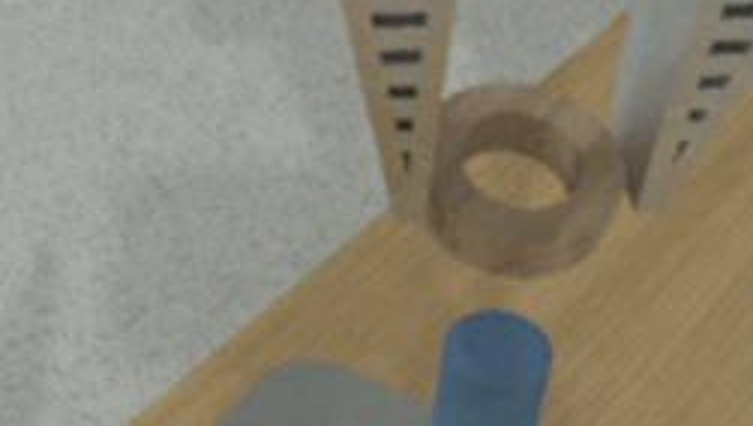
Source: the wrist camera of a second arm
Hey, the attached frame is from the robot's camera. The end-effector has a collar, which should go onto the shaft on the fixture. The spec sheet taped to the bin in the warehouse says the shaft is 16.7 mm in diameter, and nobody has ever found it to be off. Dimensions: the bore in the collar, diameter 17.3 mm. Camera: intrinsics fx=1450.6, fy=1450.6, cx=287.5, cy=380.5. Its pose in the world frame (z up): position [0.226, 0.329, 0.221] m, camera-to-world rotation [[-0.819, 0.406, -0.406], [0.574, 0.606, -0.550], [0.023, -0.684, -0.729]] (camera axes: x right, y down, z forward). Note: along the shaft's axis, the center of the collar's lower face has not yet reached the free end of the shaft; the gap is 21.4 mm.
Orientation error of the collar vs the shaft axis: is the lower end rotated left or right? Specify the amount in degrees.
6° left

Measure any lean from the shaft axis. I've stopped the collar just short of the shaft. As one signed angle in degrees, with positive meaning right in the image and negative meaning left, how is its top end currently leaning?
6°

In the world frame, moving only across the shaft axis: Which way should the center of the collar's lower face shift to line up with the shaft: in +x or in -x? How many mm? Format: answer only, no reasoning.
3.4 mm +x

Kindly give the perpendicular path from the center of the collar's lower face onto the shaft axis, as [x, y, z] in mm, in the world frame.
[3.4, 6.1, 0.0]

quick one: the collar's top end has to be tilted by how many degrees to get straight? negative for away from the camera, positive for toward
-9°

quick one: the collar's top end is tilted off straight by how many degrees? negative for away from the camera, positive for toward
+9°

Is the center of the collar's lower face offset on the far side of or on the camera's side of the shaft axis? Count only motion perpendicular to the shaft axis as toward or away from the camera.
Far side

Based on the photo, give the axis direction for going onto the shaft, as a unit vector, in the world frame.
[0.00, 0.00, -1.00]

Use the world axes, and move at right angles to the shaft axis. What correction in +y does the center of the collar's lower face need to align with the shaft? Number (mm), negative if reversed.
6.1

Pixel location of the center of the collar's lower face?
(508, 197)

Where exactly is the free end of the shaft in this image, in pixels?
(499, 338)

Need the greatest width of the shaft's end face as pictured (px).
85

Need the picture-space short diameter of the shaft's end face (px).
59

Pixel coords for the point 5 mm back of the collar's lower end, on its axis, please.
(516, 174)

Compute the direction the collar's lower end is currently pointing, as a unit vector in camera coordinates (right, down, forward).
[-0.09, 0.54, 0.84]

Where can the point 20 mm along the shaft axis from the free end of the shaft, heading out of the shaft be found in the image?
(518, 237)

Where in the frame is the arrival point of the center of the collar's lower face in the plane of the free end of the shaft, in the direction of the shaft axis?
(489, 306)

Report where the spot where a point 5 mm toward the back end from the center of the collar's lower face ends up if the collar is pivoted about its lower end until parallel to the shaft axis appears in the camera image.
(513, 169)
